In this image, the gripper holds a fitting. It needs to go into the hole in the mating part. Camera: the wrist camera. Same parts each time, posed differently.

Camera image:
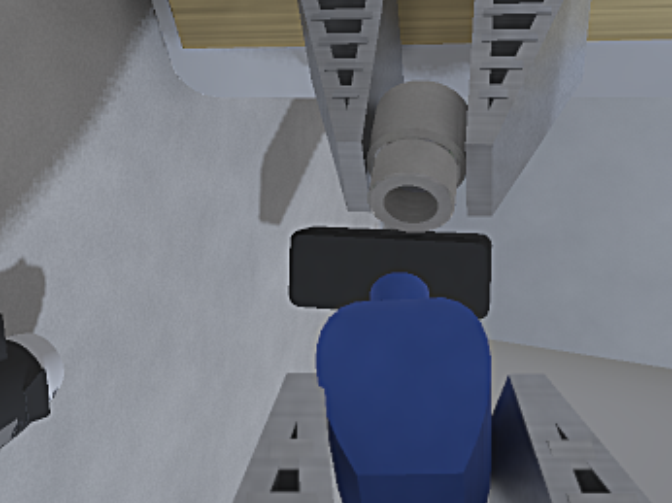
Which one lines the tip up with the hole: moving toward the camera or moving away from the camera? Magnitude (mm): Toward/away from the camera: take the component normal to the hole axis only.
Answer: Away, 2 mm
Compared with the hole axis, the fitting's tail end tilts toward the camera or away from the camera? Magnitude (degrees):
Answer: Toward, 9 degrees
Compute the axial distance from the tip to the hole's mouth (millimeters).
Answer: 20 mm

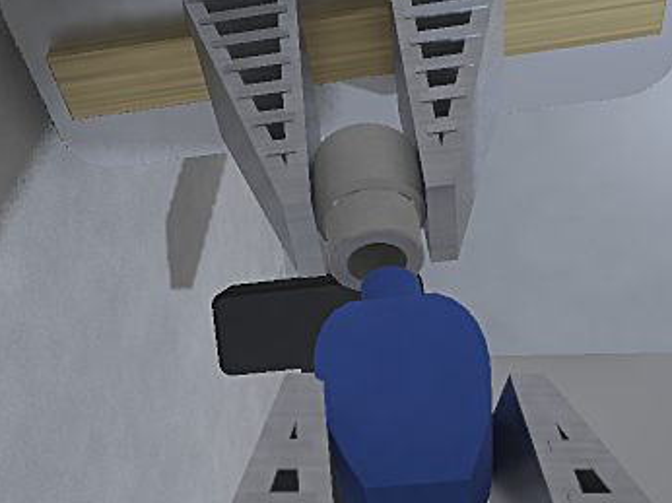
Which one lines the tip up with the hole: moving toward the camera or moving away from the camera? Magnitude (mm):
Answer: Toward, 1 mm
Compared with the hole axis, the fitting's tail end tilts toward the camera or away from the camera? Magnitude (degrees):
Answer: Toward, 2 degrees
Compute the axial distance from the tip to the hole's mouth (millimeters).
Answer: 4 mm

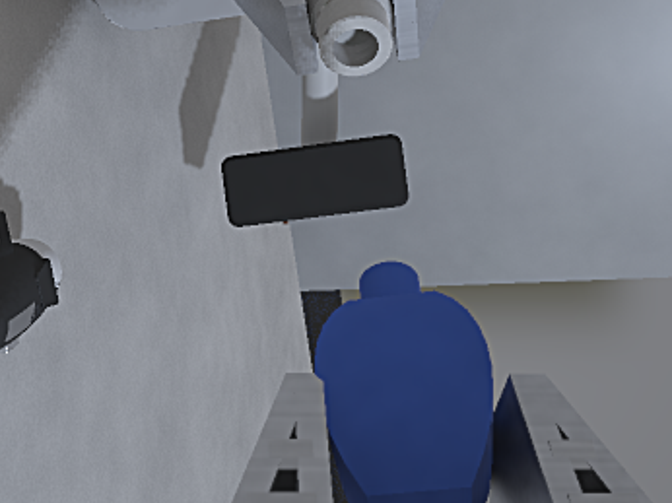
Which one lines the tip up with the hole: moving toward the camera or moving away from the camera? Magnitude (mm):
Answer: 0 mm
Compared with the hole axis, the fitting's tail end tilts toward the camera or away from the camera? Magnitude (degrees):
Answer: 0 degrees
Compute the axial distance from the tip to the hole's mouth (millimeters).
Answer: 59 mm

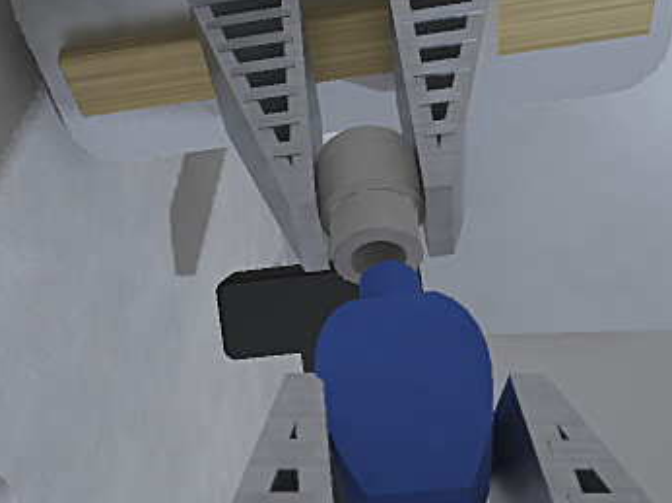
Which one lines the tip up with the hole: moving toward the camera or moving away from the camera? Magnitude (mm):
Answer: Away, 6 mm
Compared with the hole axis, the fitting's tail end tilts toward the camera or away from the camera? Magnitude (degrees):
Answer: 0 degrees
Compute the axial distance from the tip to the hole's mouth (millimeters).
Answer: 9 mm

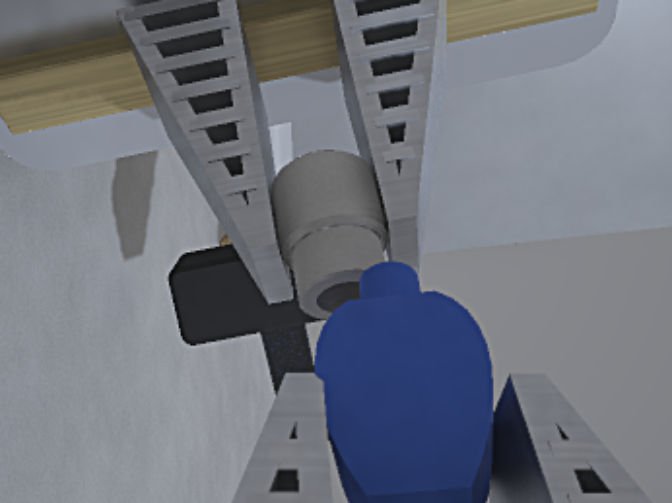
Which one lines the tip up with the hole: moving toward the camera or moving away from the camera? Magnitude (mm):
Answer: Away, 6 mm
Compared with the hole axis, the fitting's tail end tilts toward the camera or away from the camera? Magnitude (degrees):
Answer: Toward, 7 degrees
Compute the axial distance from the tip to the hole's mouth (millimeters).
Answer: 2 mm

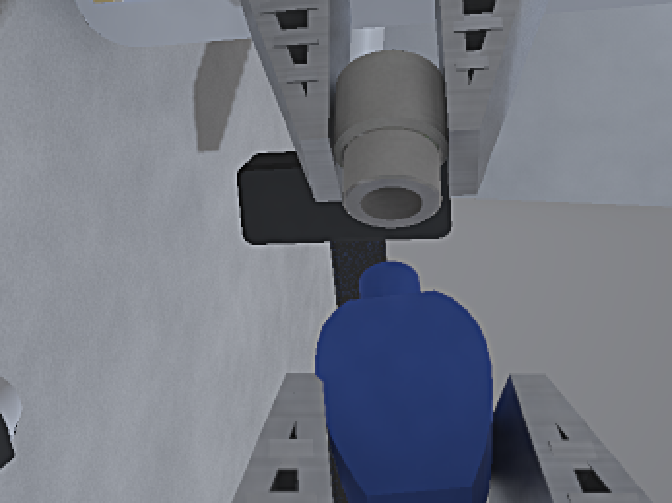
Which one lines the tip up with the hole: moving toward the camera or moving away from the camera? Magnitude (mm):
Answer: Toward, 5 mm
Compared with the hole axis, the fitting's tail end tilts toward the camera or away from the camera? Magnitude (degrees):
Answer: Toward, 11 degrees
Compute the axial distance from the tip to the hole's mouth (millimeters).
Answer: 10 mm

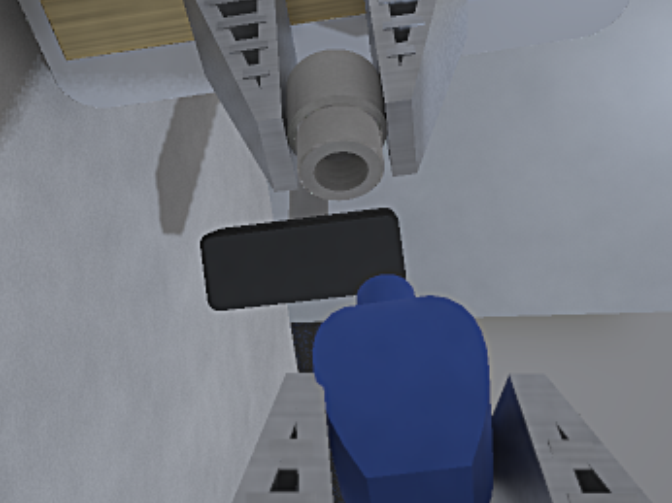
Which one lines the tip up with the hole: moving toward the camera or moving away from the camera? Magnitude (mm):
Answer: Toward, 4 mm
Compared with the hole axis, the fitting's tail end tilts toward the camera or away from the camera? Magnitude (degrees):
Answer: Toward, 9 degrees
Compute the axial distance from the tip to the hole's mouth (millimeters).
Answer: 23 mm
